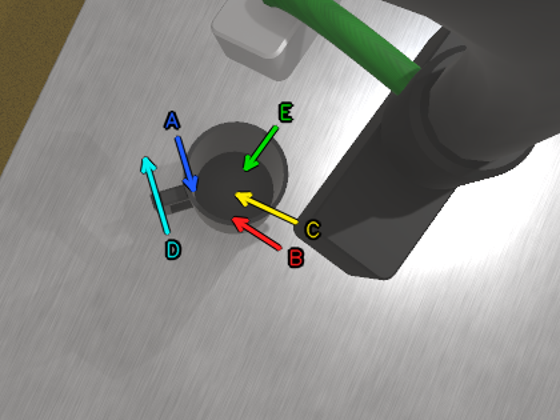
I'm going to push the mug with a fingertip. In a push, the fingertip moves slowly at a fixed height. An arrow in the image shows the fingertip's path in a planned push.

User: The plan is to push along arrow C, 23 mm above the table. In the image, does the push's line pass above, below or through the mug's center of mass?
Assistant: Through it

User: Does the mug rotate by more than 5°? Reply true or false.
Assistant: false
